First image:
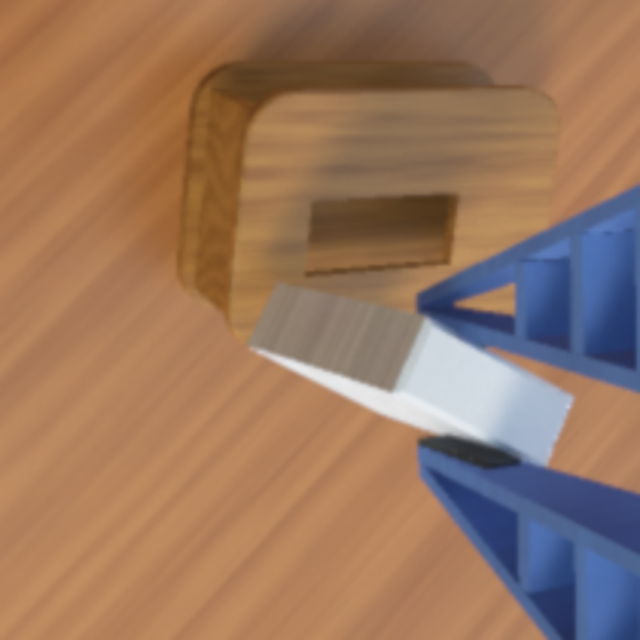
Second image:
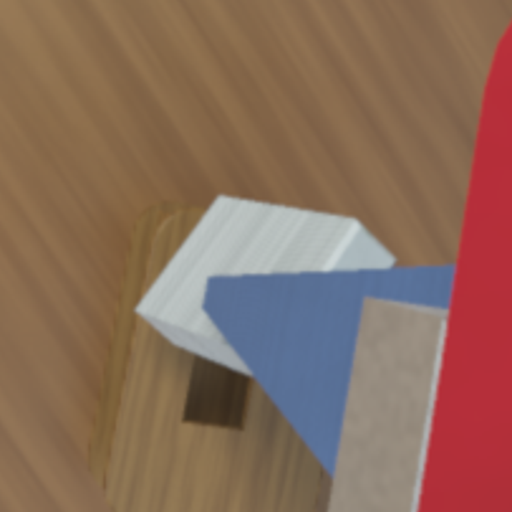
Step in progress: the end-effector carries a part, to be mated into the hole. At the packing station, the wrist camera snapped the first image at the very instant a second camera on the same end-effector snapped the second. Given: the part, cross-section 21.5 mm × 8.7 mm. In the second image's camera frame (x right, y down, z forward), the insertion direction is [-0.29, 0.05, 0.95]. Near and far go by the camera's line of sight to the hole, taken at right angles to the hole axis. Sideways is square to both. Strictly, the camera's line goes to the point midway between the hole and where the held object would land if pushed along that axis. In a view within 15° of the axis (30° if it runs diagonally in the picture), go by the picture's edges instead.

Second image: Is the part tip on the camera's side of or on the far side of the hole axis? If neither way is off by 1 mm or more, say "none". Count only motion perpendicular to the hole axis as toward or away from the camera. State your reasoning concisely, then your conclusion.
The second image: leading end at (195, 268), hole at (226, 353)
The first image: leading end at (326, 347), hole at (383, 233)
Let g be the gap along the axis, d the offset away from the second image's camera, and s the offset downward in the second image
s ≈ -8.7 mm
In the second image it looks -11.2 mm out along the axis: 0.32 g + 0.95 d + 0.06 s = -11.2
In the first image it looks 1.4 mm out along the axis: 0.58 g - 0.14 d + 0.8 s = 1.4
Solving: g = 10.8 mm, d = -14.9 mm
=> Camera's side

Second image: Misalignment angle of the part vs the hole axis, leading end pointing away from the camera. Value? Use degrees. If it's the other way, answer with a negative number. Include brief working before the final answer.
Leading end at (195, 268)
10 mm back along its center line: (226, 277)
If it were straight, that would be at (211, 276)
The difference has a component of 14.3 px away from the camera
At about 6.57 px/mm, that's 14.3 / 6.57 = 2.2 mm
Its tail end leans asin(2.2 / 10) = 13° that way, so its leading end points towards the camera
=> -13

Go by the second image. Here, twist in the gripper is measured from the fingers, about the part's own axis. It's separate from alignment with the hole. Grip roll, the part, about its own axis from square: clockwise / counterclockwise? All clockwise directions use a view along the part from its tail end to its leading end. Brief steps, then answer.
Across its leading end, its midline runs from (155, 322) to (232, 216)
Square in the fingers, that would run from (182, 334) to (207, 203)
So it's rolled about 29° clockwise
=> Clockwise

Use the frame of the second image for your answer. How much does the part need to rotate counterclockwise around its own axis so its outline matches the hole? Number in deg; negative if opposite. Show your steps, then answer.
Across its leading end, its midline runs from (155, 322) to (232, 216)
Matched to the hole, that would run from (182, 334) to (207, 203)
So it's rolled about 29° clockwise
=> 29

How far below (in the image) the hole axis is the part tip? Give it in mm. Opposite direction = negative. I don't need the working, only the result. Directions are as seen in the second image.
-8.7

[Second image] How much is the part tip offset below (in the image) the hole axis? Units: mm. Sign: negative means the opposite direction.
-8.7
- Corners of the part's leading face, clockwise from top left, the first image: (276, 289), (398, 353), (375, 404), (251, 342)
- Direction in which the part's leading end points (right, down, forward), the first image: [-0.52, 0.02, 0.86]
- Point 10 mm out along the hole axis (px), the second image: (243, 365)
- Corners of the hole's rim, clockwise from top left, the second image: (209, 276), (271, 287), (244, 431), (181, 422)
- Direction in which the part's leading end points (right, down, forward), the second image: [-0.52, 0.02, 0.86]
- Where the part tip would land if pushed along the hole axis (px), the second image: (178, 260)
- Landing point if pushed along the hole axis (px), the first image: (289, 317)
